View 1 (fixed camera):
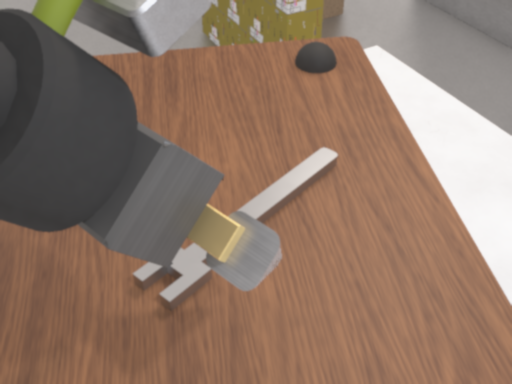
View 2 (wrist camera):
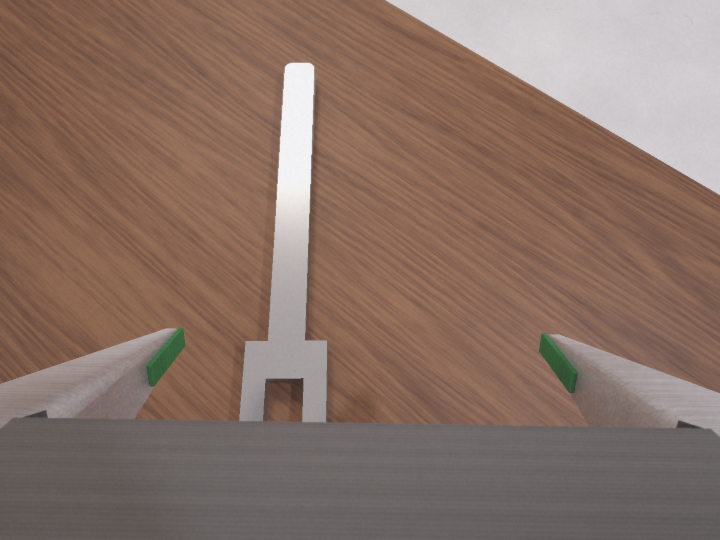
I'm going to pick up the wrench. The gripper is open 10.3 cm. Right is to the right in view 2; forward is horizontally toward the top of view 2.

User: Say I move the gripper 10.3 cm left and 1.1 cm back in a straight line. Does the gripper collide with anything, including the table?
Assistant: No.
